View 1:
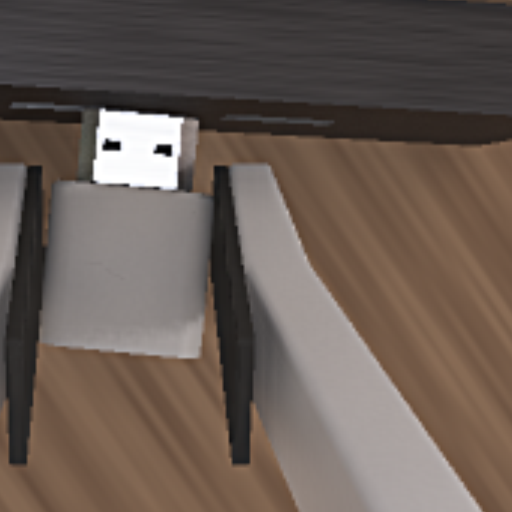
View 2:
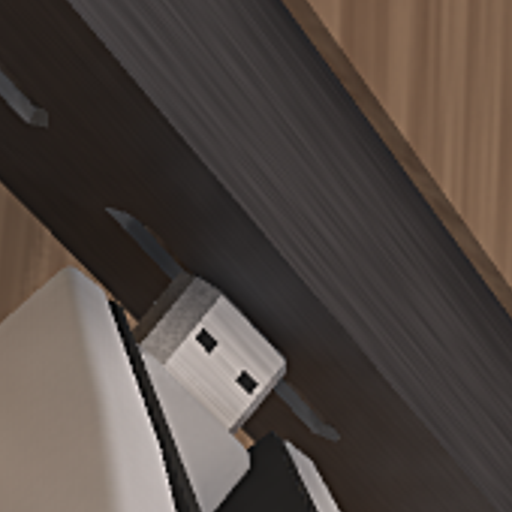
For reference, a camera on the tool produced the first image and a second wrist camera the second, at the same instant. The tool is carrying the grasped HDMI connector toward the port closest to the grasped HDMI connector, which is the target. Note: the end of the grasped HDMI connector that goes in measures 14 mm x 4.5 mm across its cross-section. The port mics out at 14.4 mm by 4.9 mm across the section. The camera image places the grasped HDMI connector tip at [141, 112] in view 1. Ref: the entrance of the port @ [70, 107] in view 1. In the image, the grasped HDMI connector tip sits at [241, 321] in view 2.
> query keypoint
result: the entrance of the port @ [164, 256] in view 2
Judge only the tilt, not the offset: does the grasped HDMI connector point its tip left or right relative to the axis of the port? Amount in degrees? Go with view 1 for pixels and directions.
Right, 3 degrees

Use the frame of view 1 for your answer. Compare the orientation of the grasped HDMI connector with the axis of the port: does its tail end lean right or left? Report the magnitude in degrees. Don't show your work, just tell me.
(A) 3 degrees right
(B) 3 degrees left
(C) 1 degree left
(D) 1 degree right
B

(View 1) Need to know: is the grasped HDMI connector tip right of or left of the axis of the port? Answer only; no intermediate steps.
Right

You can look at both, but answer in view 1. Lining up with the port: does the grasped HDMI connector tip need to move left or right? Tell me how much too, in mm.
Left, 8.7 mm

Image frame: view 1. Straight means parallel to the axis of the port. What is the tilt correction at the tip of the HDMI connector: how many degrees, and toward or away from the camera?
4° away from the camera

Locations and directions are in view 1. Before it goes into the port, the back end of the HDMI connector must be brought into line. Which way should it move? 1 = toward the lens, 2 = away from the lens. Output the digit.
1

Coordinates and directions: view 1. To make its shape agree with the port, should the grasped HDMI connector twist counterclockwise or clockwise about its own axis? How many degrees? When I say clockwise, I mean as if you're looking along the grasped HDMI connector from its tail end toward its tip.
Clockwise, 11 degrees

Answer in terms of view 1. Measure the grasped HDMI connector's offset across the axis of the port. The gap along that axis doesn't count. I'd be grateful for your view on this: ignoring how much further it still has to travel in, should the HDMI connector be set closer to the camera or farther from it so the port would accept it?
farther

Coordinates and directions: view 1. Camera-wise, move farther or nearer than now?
Farther
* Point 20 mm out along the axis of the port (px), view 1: [63, 270]
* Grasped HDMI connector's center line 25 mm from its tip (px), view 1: [121, 319]
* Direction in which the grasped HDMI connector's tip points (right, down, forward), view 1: [0.10, -0.99, 0.04]
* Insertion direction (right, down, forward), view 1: [0.04, -0.99, 0.11]
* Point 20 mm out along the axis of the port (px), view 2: [43, 431]
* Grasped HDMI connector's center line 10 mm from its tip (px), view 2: [173, 403]
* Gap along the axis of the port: 0.7 mm
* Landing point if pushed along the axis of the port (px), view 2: [245, 315]
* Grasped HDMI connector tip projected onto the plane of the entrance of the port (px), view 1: [141, 107]
